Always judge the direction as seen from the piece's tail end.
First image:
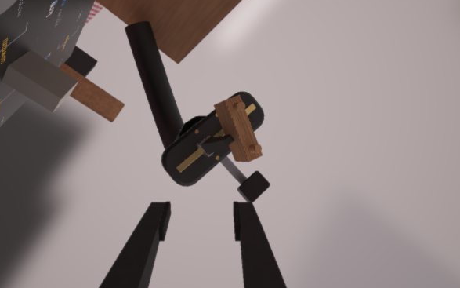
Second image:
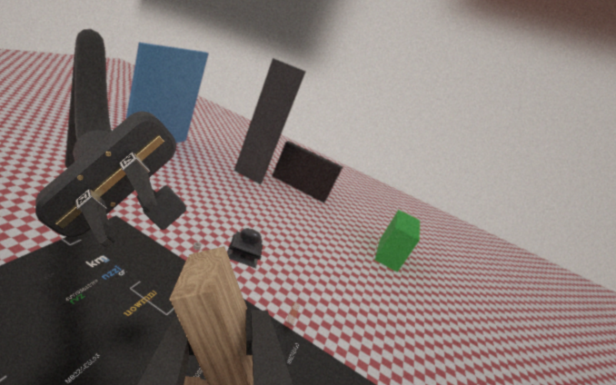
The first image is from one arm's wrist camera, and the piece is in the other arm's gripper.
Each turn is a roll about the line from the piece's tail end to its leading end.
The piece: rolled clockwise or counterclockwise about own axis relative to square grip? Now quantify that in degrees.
Counterclockwise, 17 deg
